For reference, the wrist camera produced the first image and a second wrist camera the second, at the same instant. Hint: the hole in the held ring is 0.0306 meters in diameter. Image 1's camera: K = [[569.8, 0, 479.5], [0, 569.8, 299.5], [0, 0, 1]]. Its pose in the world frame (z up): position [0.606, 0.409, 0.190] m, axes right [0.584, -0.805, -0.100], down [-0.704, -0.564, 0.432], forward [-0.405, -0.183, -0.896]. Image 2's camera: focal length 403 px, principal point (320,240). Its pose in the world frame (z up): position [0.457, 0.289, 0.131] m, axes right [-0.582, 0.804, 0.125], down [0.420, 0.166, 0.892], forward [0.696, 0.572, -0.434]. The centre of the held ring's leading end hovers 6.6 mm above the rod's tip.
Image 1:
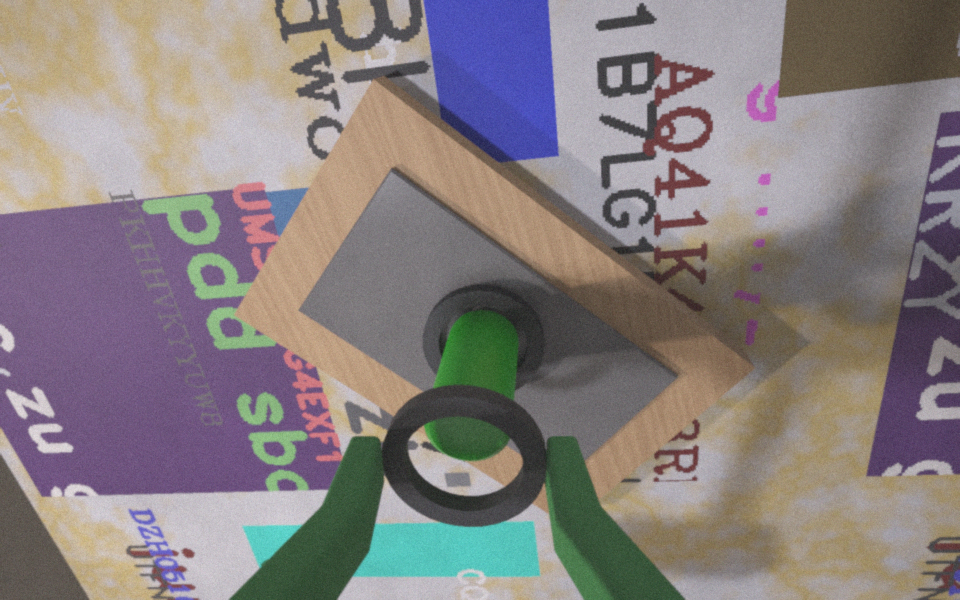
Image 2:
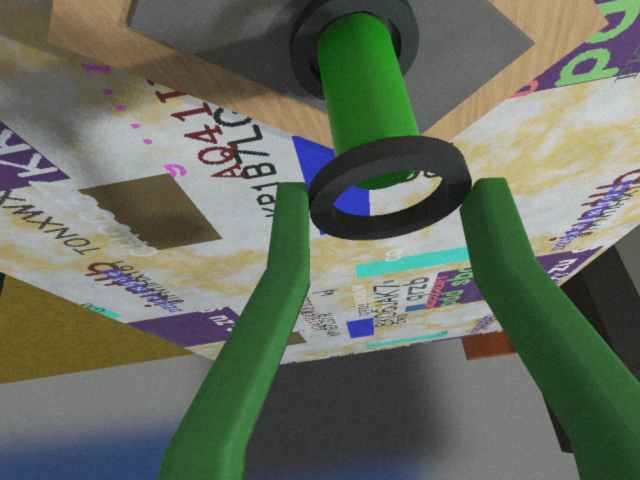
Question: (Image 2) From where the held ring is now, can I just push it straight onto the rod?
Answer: Yes. It's lined up and straight, so guide it straight on.
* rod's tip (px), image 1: (466,431)
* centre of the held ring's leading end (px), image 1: (465,451)
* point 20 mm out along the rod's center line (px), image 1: (456,484)
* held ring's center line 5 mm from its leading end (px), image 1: (463,464)
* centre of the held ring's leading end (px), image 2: (385,187)
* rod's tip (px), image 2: (381,169)
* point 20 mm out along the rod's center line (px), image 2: (396,233)
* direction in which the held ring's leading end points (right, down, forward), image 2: [-0.12, -0.90, 0.43]
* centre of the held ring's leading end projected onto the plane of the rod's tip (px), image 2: (380,167)
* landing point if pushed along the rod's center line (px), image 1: (468,435)
